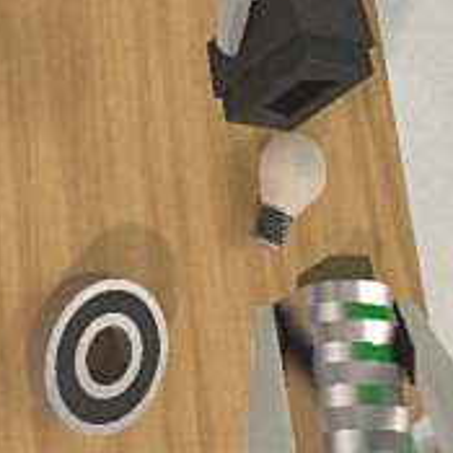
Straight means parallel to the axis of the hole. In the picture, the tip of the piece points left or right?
right
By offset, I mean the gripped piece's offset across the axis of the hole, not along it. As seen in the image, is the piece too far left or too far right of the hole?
Too far left
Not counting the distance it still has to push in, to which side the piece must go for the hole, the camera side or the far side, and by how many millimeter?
To the far side, 10.2 mm.
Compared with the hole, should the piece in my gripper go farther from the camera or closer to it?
It should go farther from the camera.
